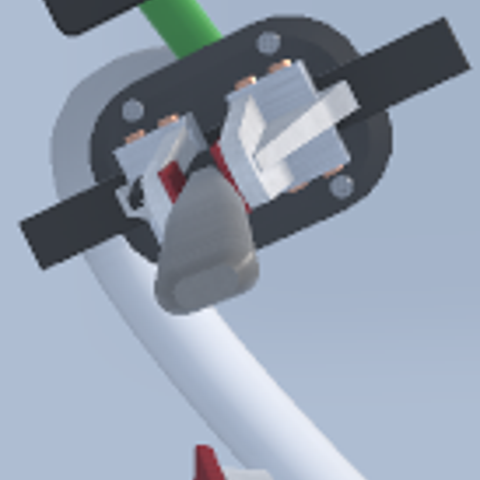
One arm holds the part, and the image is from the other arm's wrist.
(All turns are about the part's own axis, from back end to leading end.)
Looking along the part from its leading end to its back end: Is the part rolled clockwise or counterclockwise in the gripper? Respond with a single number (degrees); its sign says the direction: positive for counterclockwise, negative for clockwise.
-4
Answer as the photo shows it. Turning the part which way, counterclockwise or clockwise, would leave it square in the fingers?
Counterclockwise
